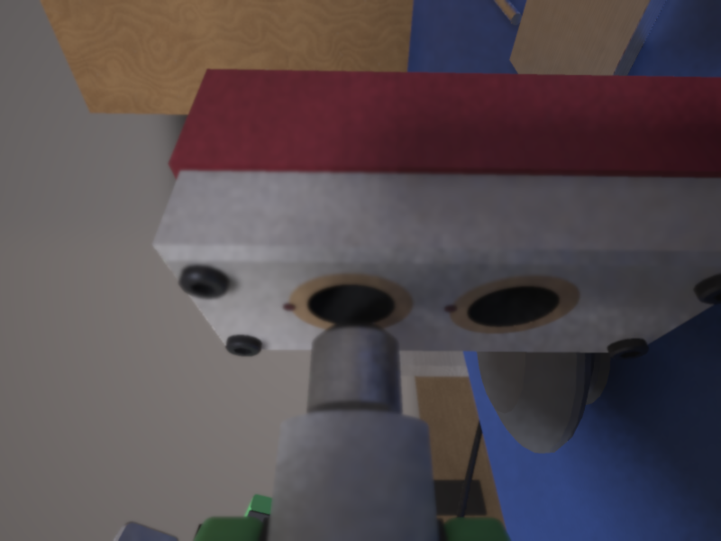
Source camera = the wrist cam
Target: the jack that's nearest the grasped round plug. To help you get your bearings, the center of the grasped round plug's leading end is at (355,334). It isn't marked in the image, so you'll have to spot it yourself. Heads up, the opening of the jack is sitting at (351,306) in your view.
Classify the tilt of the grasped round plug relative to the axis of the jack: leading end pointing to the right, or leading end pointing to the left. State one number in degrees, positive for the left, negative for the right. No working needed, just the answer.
0
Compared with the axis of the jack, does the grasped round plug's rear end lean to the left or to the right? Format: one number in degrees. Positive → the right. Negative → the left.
0
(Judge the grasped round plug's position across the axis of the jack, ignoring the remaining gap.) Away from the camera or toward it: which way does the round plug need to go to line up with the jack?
toward
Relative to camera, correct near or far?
Near
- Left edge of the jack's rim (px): (307,306)
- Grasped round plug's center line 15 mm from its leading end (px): (354,436)
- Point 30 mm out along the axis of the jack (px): (346,537)
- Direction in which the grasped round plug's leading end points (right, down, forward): [0.00, -0.84, 0.55]
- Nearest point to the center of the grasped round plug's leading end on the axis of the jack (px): (350,328)
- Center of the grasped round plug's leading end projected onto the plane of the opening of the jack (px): (355,312)
